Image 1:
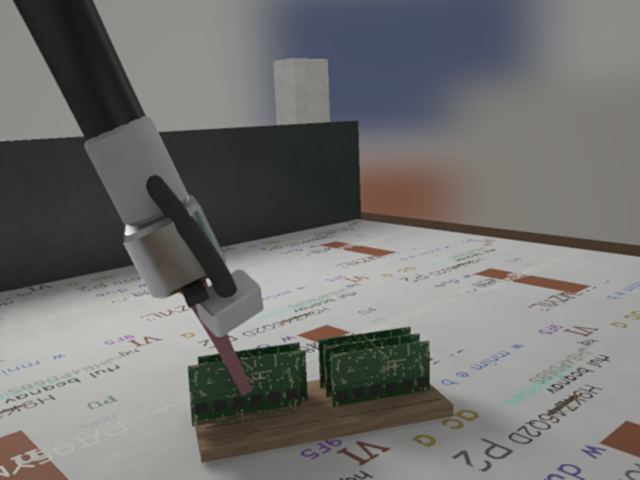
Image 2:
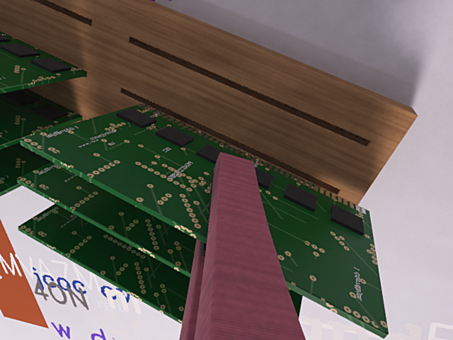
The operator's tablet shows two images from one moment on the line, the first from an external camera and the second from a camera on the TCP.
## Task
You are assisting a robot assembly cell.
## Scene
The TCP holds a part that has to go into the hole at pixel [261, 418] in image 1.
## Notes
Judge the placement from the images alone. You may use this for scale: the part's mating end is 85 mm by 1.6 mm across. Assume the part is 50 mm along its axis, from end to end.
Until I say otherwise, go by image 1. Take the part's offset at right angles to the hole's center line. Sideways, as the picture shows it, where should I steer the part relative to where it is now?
Further right
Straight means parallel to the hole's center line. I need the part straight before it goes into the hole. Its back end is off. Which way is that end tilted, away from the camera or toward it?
Toward the camera.
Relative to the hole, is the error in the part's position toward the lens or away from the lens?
Toward the lens
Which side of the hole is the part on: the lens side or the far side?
the lens side
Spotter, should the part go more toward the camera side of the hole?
No
